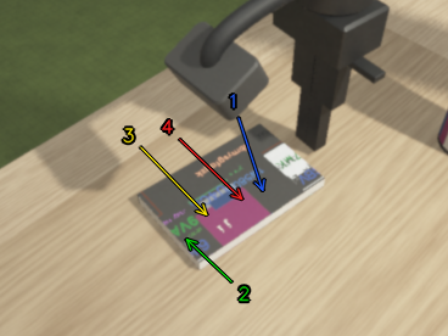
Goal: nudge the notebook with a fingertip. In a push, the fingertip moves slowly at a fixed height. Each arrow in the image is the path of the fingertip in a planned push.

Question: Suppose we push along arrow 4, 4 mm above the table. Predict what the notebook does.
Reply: It slides along with almost no turn.
